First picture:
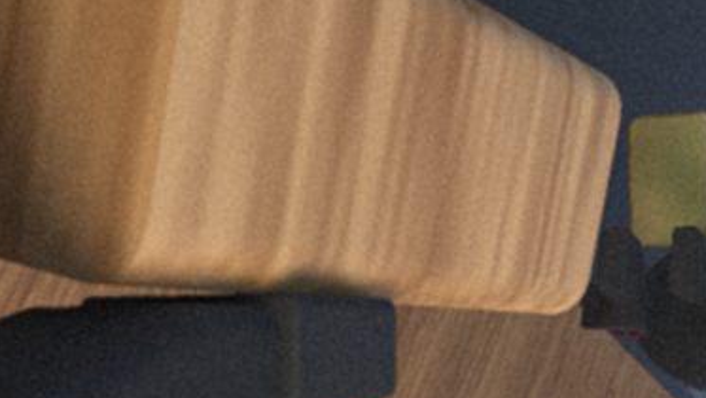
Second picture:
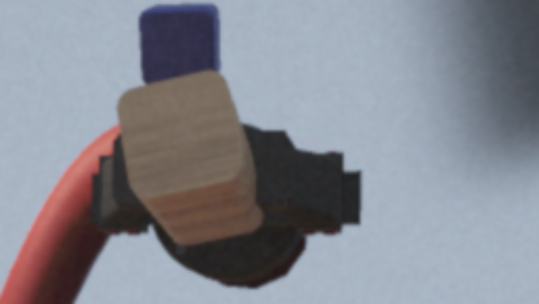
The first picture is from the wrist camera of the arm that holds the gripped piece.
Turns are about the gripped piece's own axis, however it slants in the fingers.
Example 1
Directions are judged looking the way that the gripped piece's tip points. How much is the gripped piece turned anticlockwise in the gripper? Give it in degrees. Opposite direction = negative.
-12

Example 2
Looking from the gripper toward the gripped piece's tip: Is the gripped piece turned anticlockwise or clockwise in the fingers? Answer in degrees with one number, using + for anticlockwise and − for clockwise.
-12

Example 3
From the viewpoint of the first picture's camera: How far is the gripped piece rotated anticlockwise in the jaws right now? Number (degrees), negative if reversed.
-12
